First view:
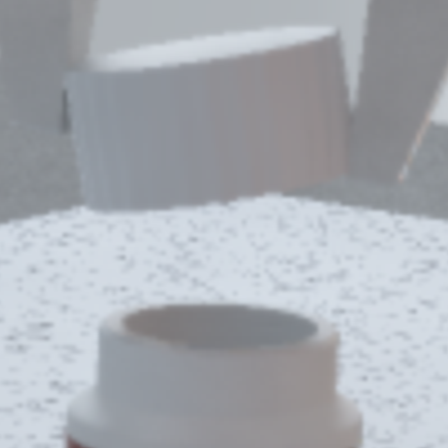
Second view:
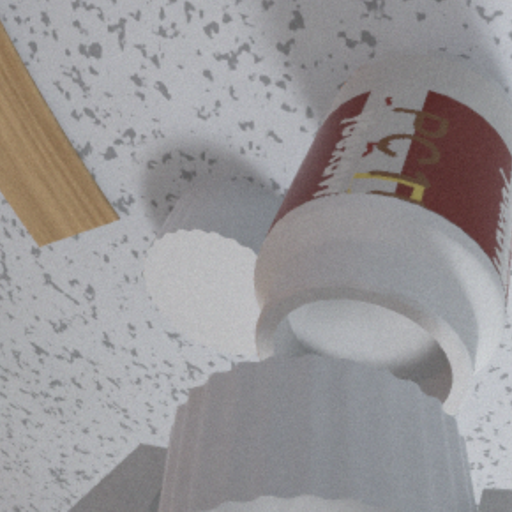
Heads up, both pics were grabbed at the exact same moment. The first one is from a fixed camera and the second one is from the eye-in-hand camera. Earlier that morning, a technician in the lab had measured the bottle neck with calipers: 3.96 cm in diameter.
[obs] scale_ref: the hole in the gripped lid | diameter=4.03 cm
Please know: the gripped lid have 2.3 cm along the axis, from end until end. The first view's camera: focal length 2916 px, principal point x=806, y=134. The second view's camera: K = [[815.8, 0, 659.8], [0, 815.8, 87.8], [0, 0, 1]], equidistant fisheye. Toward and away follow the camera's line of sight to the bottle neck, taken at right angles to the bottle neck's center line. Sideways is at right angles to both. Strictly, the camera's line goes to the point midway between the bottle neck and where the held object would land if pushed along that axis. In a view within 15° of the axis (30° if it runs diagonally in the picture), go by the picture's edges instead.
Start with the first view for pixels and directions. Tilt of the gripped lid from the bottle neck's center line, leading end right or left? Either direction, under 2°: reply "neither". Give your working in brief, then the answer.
Leading end at x=223, y=184
20 mm back along its center line: x=204, y=64
If it were straight, that would be at x=230, y=63
The difference has a component of 25.1 px left
At about 6.26 px/mm, that's 25.1 / 6.26 = 4.0 mm
Its back end leans asin(4.0 / 20) = 12° that way, so its leading end points right
So: Right
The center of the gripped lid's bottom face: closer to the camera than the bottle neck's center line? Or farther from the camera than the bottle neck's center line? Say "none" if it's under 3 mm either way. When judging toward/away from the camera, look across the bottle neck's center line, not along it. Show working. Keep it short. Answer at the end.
The first view: leading end at x=223, y=184, bottle neck at x=220, y=324
The second view: leading end at x=318, y=458, bottle neck at x=361, y=367
Let g be the gap along the axis, d the offset away from the first view's camera, and s the offset to the right in the first view
s ≈ -0.7 mm
In the first view it looks 22.9 mm out along the axis: 0.98 g + 0.22 d = 22.9
In the second view it looks -3.0 mm across the axis (right is positive): 0.57 d - 0.82 s = -3.0
Solving: g = 24.8 mm, d = -6.3 mm
So: Closer
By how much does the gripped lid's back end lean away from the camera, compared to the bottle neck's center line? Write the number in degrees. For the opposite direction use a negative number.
2
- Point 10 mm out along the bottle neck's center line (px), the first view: x=223, y=265
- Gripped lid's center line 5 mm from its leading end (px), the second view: x=318, y=485
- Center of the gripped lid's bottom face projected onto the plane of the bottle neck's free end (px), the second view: x=349, y=342
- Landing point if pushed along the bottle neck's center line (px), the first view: x=216, y=332
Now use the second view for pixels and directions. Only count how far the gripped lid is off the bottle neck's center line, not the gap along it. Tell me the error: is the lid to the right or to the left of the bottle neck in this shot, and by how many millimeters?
To the left, 3.1 millimeters
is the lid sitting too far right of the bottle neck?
no
